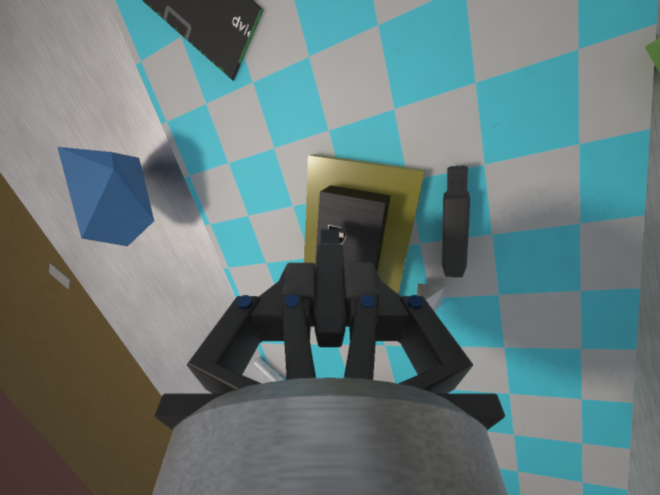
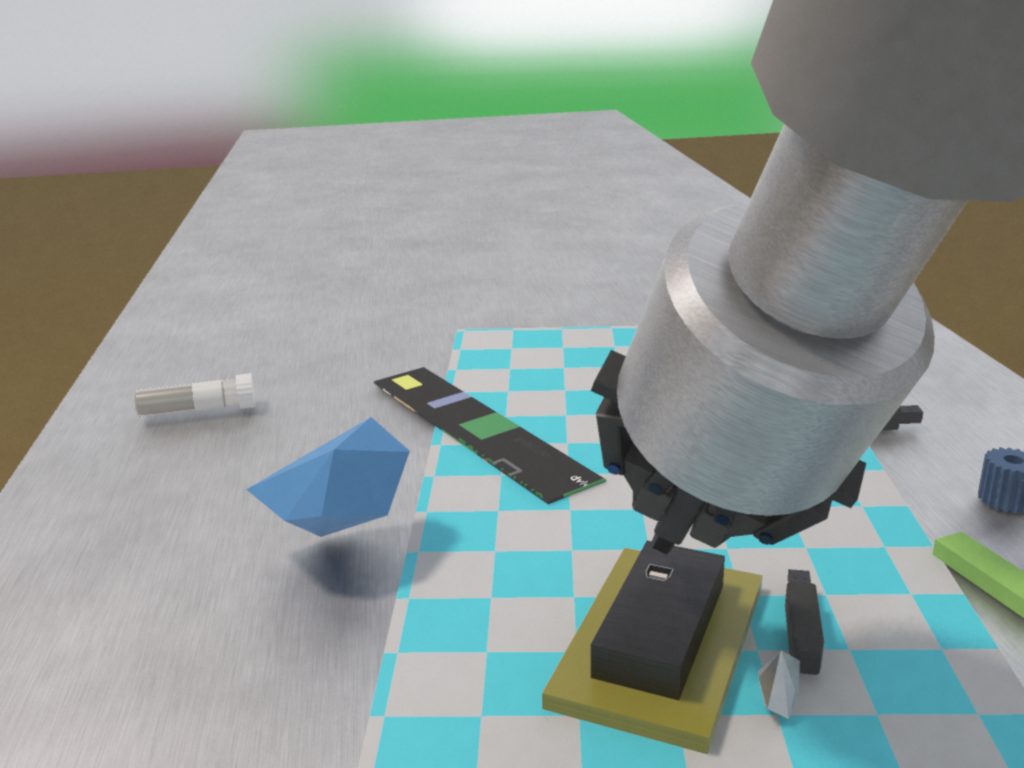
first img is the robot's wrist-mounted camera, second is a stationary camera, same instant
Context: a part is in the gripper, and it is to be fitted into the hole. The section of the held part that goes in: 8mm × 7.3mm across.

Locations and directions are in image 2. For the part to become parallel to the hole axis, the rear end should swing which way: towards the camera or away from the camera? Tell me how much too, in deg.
Away, 24 deg

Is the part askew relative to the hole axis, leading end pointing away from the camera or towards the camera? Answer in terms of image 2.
Away

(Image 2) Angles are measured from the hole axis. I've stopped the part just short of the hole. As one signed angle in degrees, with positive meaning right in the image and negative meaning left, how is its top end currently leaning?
15°

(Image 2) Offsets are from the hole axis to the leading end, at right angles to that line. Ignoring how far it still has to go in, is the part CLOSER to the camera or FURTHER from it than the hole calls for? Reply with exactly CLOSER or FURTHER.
FURTHER
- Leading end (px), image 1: [330, 235]
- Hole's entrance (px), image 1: [336, 234]
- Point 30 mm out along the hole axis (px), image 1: [311, 261]
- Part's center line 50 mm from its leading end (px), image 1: [330, 337]
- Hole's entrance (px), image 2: [658, 572]
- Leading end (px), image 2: [662, 544]
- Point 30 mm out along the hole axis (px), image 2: [660, 503]
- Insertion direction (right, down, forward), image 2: [0.03, 0.91, 0.41]
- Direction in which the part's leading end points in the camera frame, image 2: [-0.17, 0.64, 0.75]
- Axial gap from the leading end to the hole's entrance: 10.2 mm
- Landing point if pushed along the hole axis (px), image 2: [661, 567]
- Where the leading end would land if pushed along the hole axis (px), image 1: [337, 227]

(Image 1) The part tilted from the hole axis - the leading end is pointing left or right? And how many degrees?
Left, 19 deg
